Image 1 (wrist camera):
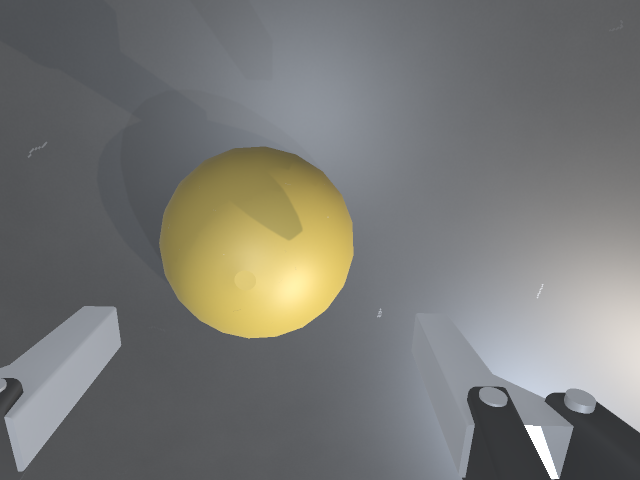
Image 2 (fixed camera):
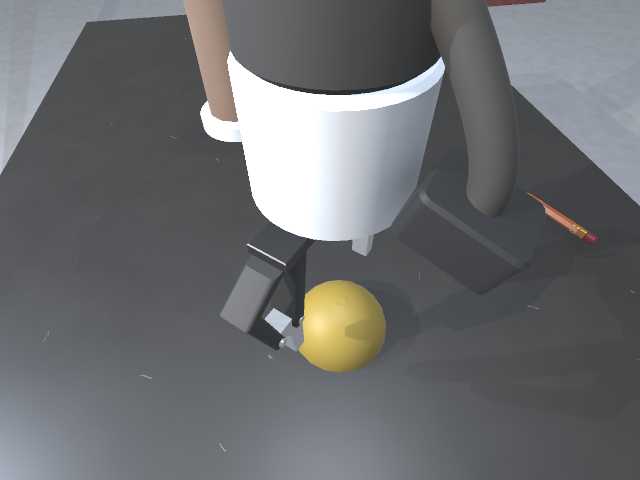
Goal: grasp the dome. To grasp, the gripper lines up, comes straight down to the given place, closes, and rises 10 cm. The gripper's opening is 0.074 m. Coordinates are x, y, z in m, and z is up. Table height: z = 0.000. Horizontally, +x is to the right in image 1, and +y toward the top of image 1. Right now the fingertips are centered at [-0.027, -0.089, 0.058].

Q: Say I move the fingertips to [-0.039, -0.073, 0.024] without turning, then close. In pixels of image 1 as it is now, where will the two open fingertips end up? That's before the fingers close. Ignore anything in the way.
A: [119, 227] and [355, 233]

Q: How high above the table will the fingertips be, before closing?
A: 0.024 m

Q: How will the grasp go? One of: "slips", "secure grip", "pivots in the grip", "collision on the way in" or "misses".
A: slips

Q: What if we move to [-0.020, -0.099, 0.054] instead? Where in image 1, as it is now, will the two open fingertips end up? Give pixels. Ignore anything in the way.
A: [156, 350] and [431, 356]

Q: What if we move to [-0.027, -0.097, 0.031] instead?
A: [159, 304] and [393, 309]
